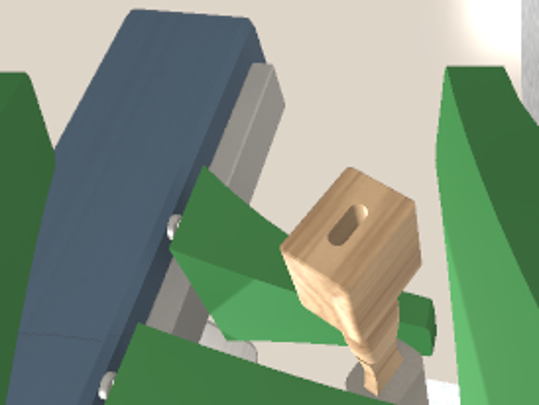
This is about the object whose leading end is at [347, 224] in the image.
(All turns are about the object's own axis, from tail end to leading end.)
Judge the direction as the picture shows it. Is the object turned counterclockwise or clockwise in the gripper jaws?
Clockwise
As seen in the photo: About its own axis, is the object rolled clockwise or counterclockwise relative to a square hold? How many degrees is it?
23° clockwise
